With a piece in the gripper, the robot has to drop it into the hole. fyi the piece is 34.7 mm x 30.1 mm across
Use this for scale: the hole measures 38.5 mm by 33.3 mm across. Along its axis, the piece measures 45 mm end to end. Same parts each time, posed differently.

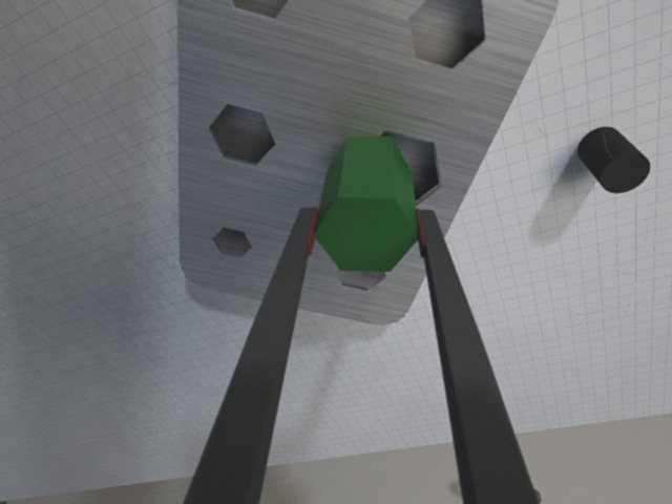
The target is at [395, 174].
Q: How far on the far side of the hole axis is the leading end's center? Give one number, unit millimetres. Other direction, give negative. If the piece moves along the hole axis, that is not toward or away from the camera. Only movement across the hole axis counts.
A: -2.2

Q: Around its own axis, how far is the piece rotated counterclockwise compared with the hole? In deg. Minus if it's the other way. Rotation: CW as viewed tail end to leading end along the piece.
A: 15
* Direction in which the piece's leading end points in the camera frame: [0.06, -0.62, 0.78]

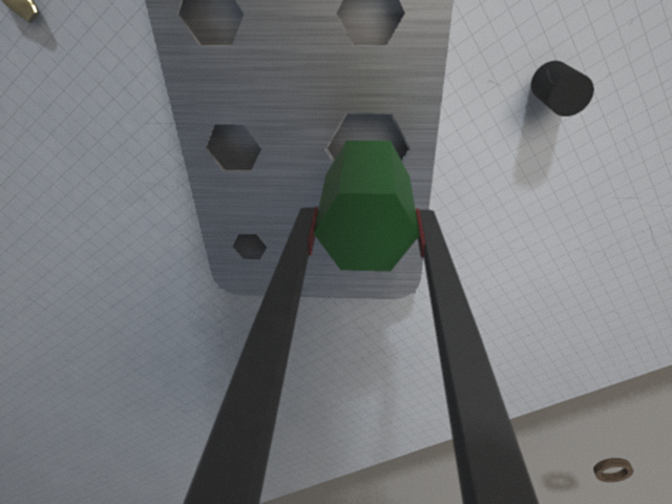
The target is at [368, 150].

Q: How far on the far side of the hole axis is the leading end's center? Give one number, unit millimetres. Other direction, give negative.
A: 0.0

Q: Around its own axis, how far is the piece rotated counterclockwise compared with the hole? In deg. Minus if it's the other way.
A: 0
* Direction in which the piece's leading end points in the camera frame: [0.05, -0.56, 0.82]

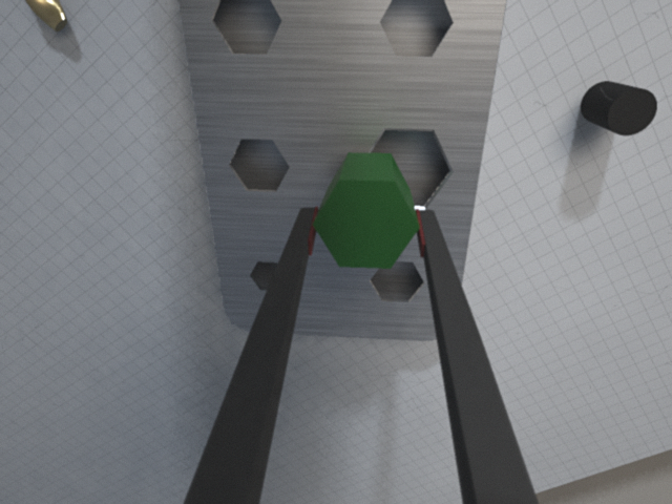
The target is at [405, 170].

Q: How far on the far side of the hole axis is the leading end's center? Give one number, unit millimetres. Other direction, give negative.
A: 4.4

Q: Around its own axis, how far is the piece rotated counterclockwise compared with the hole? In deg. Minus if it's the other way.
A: 1
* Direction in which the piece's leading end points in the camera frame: [0.06, -0.39, 0.92]

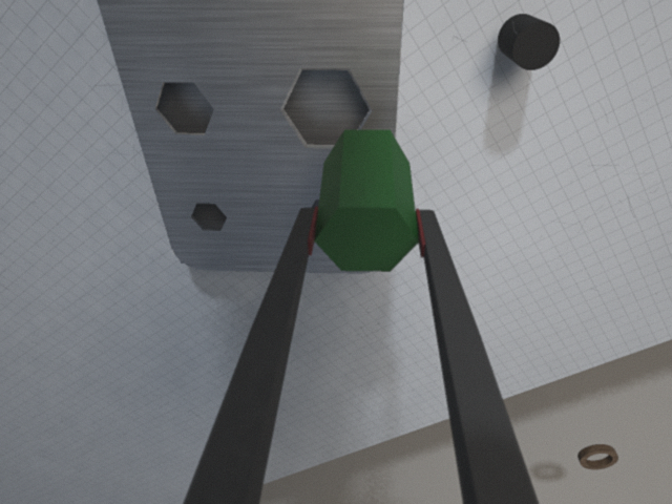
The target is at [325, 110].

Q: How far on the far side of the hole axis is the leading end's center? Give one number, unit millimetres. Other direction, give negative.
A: 9.7

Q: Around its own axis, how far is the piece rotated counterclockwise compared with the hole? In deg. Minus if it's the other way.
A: 0
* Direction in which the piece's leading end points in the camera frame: [0.03, -0.72, 0.69]

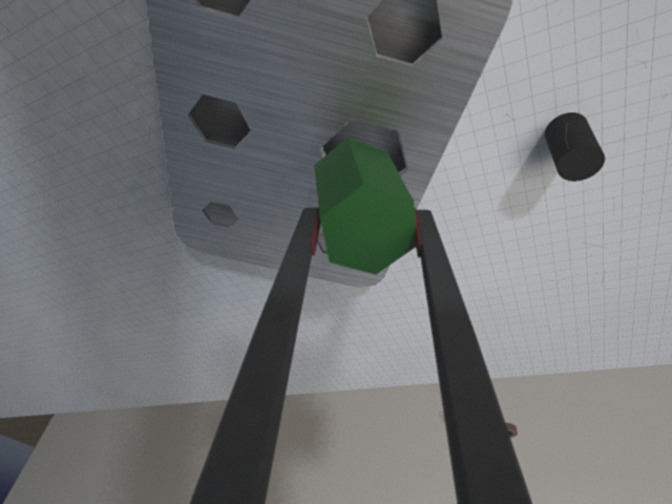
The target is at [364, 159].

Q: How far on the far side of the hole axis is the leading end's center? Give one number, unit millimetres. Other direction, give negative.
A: -0.1

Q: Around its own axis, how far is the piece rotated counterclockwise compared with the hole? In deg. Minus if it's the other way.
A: -9
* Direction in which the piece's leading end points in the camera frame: [-0.11, -0.53, 0.84]

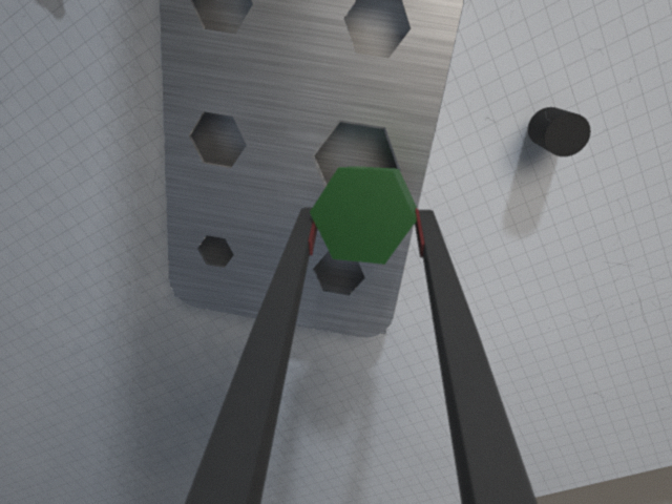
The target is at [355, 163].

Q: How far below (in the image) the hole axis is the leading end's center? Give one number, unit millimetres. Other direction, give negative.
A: 13.4

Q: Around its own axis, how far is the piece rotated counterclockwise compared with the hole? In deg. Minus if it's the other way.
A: 6
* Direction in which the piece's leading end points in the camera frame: [0.16, -0.18, 0.97]
